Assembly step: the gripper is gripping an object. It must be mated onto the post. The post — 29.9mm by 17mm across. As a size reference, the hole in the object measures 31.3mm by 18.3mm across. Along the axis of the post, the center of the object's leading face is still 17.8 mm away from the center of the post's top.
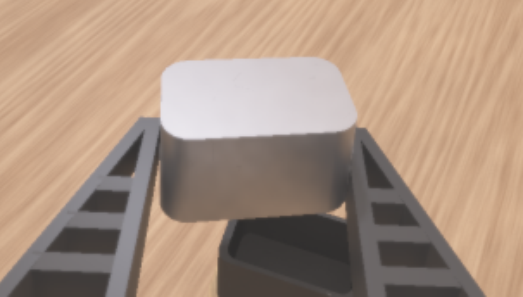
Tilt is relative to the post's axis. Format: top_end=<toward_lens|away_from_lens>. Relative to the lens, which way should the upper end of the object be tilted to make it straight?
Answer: top_end=toward_lens

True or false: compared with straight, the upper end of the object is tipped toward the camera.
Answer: False

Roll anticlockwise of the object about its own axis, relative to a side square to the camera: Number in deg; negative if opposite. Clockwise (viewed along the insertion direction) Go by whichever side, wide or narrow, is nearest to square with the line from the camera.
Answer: +10

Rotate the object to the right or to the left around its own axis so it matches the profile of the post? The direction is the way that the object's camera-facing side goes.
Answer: left

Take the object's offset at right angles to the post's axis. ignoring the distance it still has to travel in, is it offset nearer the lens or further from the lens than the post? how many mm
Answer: further from the lens, 1.8 mm

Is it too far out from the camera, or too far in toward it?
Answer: Too far out from the camera, 1.8 mm.

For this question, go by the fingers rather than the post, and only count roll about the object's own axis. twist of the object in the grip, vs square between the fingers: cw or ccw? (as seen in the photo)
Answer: ccw

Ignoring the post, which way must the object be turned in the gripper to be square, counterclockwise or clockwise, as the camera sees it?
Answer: It must be turned clockwise in the gripper.
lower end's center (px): (250, 172)
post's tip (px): (295, 241)
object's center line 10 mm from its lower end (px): (254, 131)
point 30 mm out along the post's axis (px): (309, 146)
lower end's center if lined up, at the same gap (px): (303, 187)
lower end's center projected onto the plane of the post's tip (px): (246, 226)
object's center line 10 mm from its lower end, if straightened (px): (253, 138)
